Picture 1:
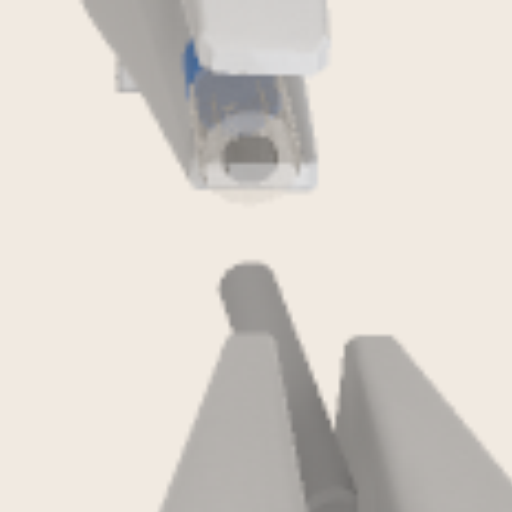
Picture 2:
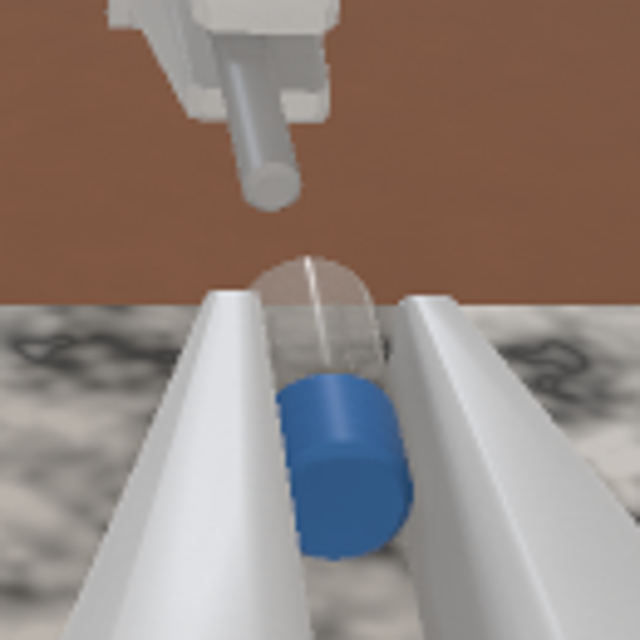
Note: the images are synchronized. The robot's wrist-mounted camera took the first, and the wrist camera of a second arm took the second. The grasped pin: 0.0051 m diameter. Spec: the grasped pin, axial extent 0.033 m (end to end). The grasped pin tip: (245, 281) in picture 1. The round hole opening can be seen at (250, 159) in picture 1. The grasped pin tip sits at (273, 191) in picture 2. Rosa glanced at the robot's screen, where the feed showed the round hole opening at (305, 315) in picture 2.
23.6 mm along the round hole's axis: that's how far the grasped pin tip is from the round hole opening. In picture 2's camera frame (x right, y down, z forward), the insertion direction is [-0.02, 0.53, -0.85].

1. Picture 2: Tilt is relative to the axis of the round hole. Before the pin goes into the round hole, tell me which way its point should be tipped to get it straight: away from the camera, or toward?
Toward
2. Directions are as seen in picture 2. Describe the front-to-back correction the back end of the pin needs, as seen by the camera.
Leaning away from the camera
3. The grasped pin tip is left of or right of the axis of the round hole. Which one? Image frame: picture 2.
left
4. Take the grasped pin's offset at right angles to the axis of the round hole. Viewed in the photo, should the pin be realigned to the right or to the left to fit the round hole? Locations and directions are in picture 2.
Right
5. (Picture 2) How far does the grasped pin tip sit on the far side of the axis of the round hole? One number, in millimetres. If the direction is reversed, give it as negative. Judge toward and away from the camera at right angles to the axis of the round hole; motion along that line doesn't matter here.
2.4
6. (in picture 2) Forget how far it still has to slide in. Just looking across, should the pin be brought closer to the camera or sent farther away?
closer
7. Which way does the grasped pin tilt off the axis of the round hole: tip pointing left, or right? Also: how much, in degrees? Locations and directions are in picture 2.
1° right
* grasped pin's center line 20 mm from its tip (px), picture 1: (296, 419)
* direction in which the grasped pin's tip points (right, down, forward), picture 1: [-0.12, -0.58, 0.81]
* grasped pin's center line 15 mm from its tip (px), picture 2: (250, 92)
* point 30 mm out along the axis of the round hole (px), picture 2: (270, 129)
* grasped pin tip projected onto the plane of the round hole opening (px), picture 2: (301, 344)
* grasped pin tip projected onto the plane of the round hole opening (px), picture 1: (224, 159)
